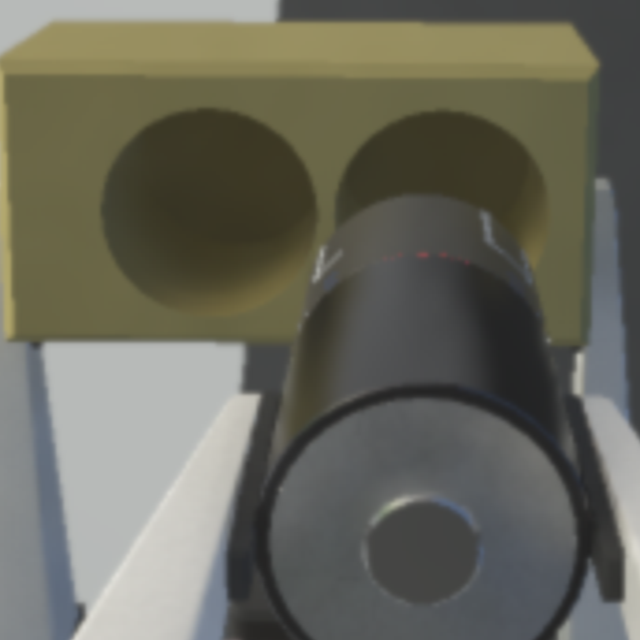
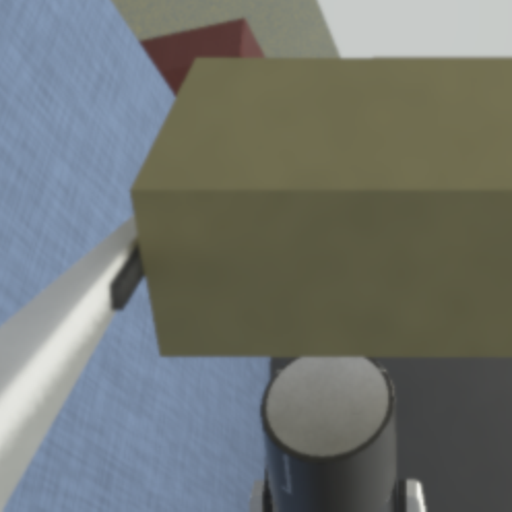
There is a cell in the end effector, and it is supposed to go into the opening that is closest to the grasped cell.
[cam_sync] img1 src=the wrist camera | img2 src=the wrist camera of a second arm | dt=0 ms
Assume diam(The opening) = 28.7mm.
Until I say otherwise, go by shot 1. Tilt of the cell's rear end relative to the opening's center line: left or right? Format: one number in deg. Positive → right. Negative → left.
-1
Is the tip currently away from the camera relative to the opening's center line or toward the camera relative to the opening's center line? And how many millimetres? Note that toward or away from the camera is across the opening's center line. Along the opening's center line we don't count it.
1 mm away
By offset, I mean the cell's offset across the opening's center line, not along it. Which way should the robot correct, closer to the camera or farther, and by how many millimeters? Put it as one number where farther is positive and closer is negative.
-1 mm
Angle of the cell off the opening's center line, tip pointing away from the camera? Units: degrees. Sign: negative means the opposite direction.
0
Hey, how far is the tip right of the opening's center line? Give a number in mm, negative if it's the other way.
-3
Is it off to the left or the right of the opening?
left
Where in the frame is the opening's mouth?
[442, 215]
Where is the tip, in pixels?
[422, 305]
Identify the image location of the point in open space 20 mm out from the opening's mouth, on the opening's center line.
[446, 266]
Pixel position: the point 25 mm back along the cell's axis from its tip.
[422, 402]
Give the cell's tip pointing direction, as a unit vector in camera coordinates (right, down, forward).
[0.01, -0.16, 0.99]
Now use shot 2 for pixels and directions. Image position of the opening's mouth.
[304, 277]
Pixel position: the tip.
[327, 399]
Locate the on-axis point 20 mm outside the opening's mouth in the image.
[310, 358]
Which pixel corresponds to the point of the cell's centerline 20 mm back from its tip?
[333, 467]
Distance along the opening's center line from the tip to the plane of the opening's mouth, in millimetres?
30 mm
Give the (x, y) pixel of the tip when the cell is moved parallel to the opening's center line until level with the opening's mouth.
[321, 282]
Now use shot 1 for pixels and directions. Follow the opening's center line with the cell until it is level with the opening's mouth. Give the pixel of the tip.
[419, 224]
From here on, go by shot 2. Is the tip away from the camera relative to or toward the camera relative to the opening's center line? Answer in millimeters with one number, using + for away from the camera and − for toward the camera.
-2
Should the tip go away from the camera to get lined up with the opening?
Yes
